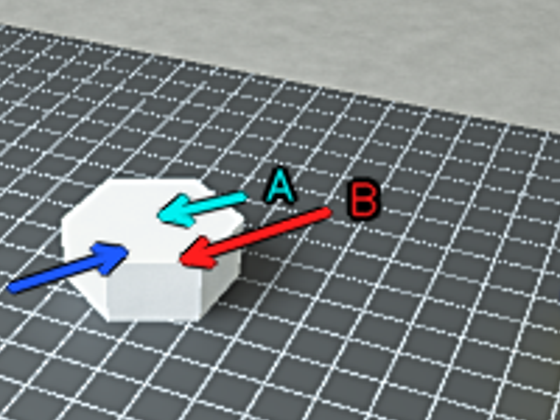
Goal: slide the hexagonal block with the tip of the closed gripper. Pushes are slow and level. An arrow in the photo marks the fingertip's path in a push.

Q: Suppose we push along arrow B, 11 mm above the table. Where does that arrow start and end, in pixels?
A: From (326, 212) to (186, 259)

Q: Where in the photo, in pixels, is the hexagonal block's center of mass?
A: (152, 247)

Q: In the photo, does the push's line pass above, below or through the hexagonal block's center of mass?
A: Below it

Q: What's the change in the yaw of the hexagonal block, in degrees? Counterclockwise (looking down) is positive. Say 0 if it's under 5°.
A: -33
